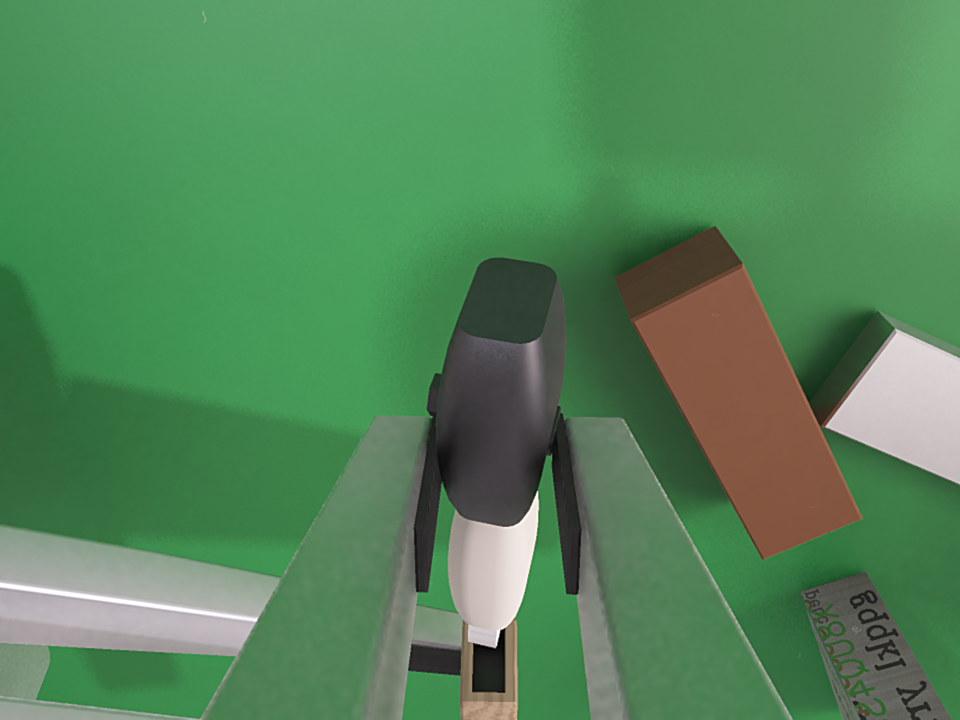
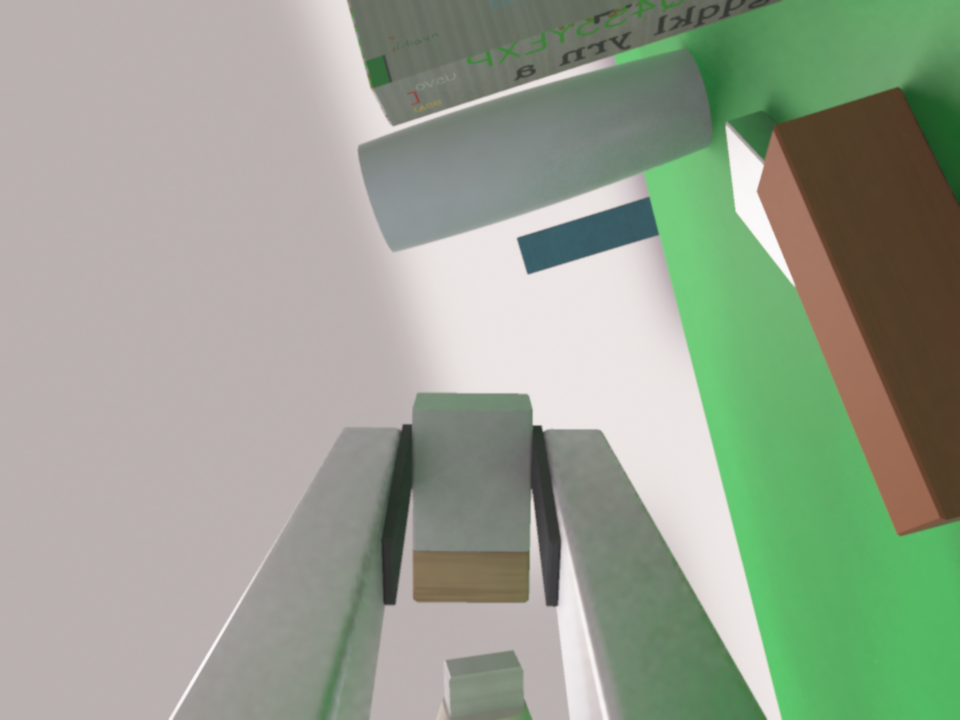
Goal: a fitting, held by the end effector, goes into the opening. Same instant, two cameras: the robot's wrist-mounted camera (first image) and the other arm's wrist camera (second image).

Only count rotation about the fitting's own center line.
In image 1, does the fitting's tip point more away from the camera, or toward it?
away
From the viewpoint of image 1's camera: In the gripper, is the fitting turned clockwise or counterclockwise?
clockwise
